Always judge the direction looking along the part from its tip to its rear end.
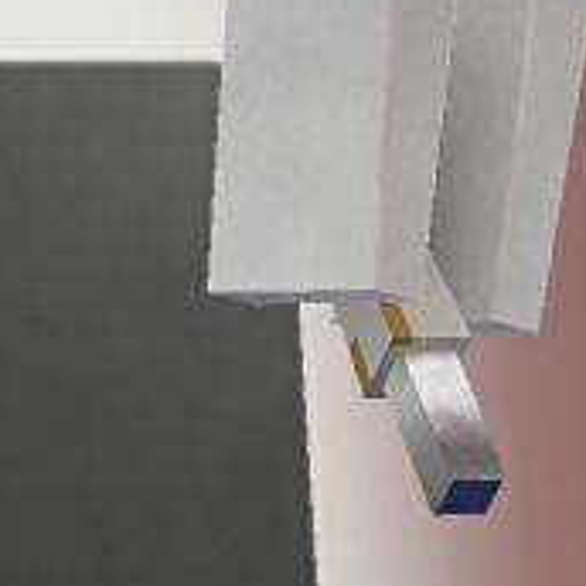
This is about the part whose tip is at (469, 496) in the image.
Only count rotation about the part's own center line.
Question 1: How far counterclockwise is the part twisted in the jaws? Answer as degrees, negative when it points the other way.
19

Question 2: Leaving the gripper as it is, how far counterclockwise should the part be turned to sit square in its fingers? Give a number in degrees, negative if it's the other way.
-19
